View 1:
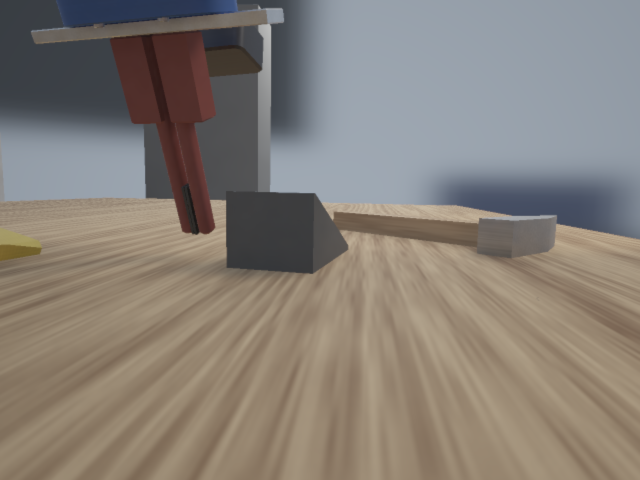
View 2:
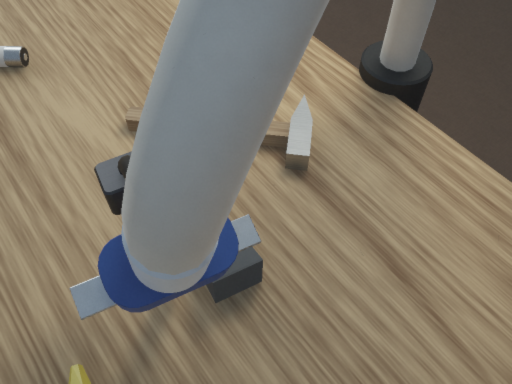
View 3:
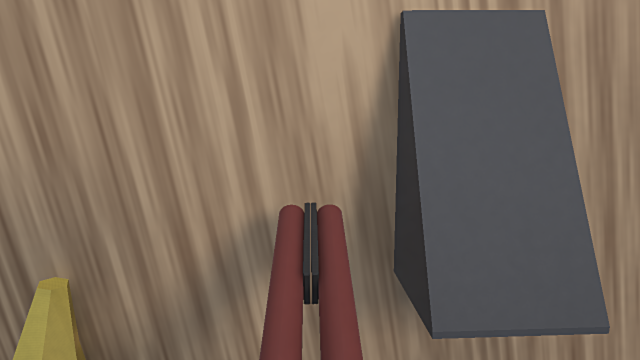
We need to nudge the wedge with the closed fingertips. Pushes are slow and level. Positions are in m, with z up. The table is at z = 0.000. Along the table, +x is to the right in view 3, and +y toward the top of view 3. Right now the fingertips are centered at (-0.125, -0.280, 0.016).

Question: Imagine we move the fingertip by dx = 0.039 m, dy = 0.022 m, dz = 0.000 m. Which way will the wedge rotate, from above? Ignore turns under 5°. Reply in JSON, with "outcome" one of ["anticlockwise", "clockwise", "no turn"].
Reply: {"outcome": "clockwise"}

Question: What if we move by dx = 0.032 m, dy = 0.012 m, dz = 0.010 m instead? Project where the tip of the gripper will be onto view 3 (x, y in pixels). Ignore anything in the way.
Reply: (423, 182)

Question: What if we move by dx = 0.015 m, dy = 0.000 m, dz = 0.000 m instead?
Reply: (359, 215)
